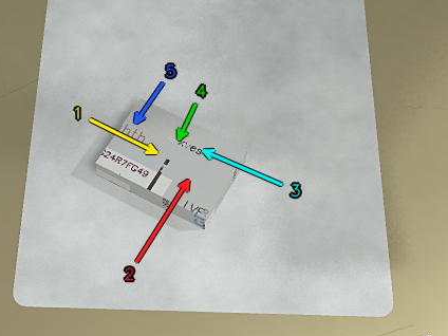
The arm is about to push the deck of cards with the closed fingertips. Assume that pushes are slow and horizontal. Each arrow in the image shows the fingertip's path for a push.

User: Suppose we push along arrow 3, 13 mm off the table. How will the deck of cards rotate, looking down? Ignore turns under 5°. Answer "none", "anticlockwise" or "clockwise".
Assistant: anticlockwise
